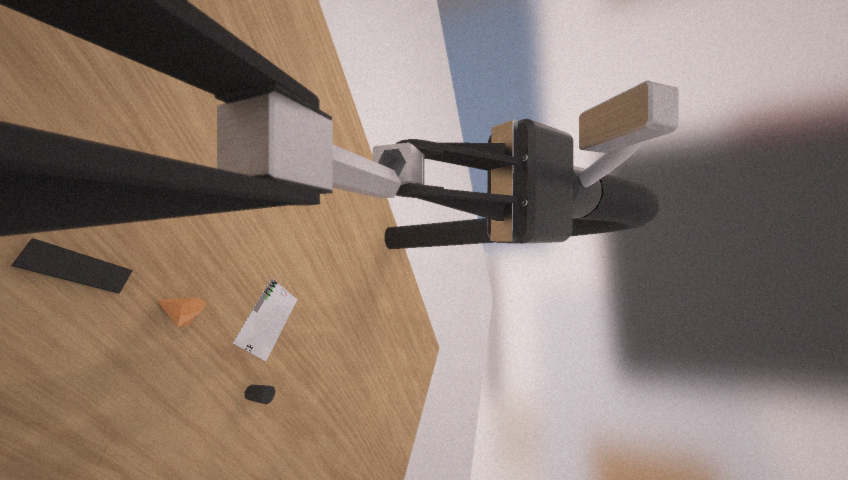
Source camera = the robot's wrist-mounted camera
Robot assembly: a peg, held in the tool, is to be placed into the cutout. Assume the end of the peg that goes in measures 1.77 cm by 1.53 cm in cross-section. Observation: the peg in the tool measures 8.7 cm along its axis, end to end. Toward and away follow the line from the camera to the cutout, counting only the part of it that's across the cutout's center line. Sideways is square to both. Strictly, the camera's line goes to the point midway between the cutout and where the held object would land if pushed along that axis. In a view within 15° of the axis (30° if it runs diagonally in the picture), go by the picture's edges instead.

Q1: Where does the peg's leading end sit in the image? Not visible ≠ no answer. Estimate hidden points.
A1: (387,184)
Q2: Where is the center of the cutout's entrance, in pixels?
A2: (391,163)
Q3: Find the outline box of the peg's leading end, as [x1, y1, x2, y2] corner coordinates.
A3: [375, 171, 399, 197]
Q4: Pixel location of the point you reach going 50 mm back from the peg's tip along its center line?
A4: (326,165)
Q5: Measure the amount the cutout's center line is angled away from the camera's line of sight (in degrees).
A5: 27.2°
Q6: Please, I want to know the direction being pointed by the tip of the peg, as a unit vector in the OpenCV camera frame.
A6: [0.39, -0.01, 0.92]
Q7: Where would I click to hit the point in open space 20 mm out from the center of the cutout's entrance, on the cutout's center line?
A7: (375,154)
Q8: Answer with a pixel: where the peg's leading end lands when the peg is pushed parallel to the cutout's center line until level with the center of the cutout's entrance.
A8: (390,185)
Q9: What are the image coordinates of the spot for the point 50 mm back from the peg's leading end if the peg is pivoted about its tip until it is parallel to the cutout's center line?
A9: (335,166)
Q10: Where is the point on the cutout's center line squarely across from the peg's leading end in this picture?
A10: (388,161)
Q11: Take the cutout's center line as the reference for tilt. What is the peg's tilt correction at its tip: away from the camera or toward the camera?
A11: The tip needs 4.7° away from the camera.
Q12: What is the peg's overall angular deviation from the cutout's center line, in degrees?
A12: 4.9°
